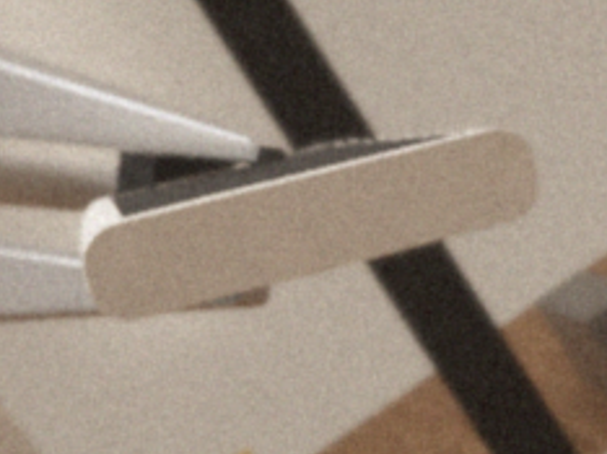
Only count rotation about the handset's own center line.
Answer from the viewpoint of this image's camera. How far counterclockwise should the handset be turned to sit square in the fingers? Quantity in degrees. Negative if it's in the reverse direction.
-21
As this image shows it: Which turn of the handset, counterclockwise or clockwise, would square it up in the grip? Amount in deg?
clockwise, 21°
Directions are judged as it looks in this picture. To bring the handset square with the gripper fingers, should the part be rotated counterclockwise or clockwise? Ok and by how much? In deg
clockwise, 21°
